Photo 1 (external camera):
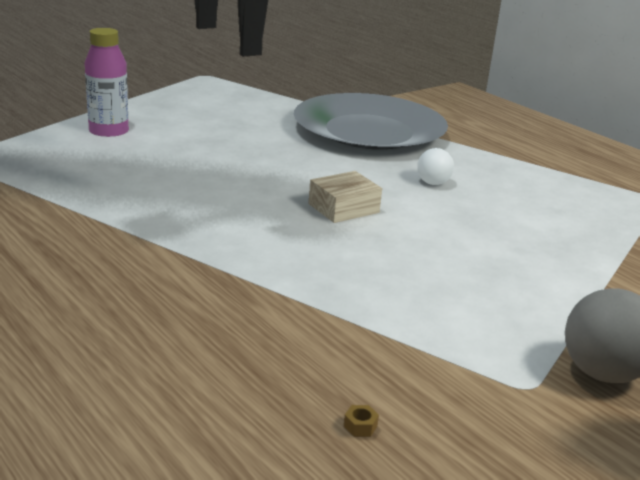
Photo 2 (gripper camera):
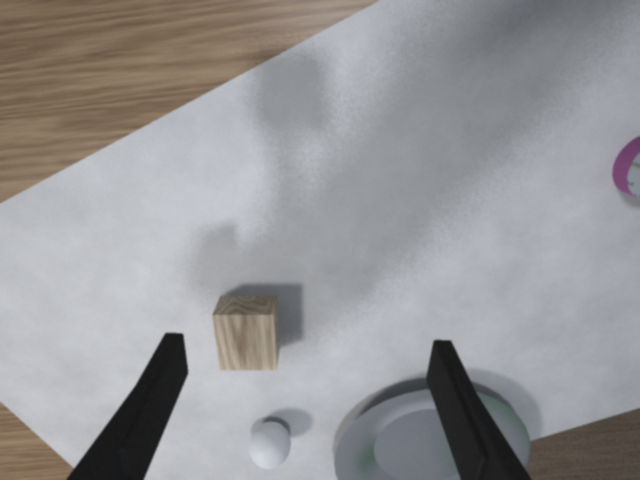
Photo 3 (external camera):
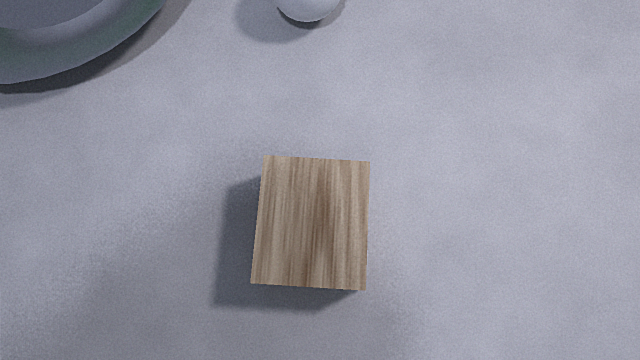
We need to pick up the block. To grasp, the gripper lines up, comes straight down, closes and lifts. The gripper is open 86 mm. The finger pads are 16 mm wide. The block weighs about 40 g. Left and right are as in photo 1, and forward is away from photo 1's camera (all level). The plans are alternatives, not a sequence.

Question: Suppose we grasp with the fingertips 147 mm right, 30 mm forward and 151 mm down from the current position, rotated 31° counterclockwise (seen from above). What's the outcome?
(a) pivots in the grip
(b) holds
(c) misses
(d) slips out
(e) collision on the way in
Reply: d

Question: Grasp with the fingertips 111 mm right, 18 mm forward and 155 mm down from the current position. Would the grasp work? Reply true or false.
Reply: true

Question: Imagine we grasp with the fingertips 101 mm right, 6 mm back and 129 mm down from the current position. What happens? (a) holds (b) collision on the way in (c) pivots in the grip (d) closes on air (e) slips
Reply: d

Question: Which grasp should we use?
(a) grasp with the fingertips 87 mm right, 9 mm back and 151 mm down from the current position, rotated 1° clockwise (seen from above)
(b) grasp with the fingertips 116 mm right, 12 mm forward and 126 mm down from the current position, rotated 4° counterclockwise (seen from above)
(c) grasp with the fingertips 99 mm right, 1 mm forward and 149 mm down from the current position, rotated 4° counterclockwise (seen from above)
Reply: (c)

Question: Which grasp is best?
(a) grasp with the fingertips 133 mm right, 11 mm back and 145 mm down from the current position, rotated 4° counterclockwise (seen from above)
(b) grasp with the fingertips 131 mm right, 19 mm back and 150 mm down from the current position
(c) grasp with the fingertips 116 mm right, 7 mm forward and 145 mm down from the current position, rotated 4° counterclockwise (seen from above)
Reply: (c)

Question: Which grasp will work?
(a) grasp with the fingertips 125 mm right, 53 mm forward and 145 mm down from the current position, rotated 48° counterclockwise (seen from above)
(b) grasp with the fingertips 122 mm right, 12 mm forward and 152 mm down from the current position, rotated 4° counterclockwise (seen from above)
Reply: (b)
